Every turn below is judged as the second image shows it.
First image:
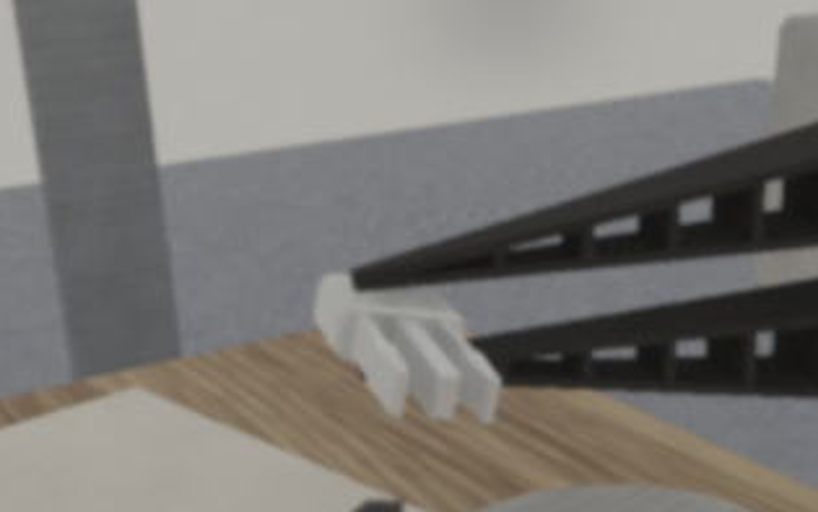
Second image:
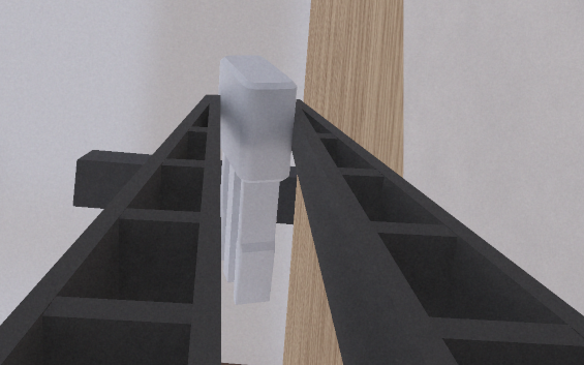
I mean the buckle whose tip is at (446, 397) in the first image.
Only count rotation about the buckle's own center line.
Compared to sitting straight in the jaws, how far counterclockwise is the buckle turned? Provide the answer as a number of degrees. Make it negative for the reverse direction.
14

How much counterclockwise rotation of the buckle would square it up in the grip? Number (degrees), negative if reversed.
-14
